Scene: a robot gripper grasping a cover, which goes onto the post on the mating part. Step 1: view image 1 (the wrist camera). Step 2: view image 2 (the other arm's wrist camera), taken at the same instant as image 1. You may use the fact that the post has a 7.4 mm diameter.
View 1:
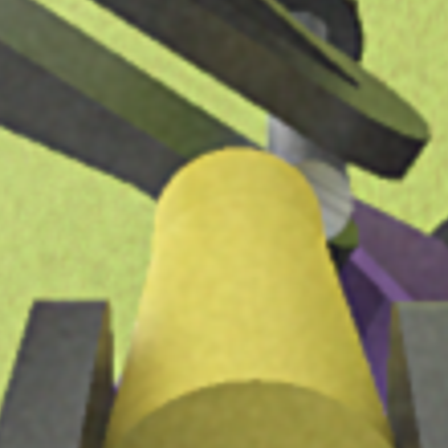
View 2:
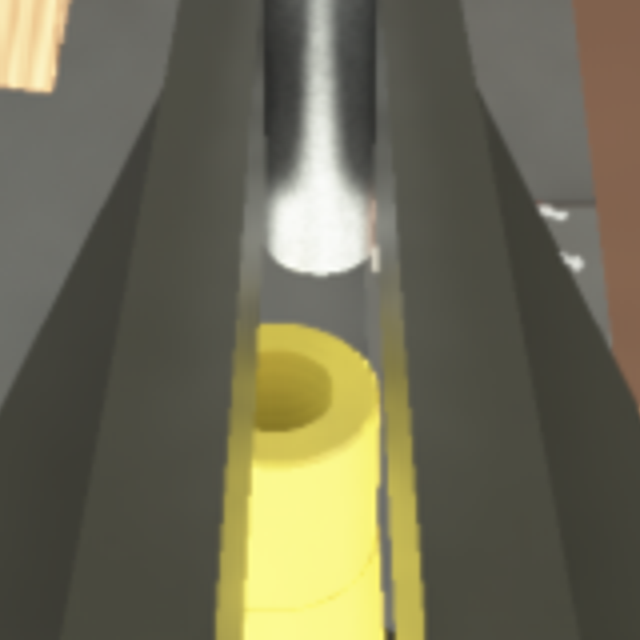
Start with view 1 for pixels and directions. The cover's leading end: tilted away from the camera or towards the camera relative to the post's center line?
towards
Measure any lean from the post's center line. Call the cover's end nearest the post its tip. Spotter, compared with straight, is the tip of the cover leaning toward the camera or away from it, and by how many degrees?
Toward the camera, 2°
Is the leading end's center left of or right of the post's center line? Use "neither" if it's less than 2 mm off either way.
left
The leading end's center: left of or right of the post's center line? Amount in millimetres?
left, 6.1 mm
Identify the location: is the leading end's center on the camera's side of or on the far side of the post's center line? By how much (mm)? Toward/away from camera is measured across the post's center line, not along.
camera's side, 0.5 mm
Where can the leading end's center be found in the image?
[238, 227]
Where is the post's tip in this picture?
[309, 202]
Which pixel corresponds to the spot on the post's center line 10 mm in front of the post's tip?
[312, 239]
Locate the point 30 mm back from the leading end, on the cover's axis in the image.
[245, 379]
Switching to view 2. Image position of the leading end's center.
[275, 389]
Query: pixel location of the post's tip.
[320, 240]
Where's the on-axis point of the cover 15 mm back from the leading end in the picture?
[272, 568]
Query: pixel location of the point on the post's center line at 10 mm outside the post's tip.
[320, 365]
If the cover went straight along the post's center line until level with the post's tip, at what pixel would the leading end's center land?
[274, 288]
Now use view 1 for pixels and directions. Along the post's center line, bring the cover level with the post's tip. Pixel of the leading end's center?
[239, 198]
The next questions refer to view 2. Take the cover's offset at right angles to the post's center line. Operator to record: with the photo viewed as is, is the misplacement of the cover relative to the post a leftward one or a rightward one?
Leftward
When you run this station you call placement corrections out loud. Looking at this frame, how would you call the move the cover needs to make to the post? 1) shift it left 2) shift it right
2
